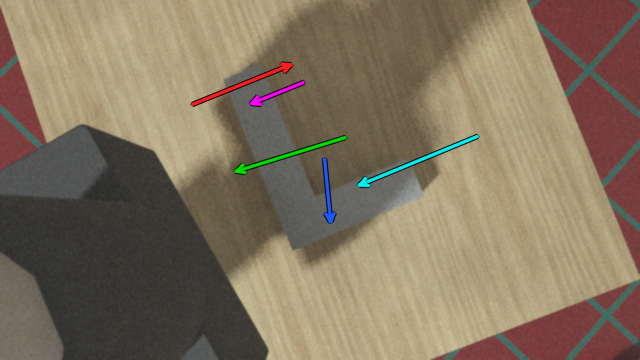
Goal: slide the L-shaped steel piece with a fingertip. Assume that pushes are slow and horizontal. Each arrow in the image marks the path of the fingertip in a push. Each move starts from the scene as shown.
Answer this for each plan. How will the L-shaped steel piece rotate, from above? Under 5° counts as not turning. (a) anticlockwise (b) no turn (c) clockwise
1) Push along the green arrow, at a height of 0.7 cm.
a
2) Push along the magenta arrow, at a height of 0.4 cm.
a
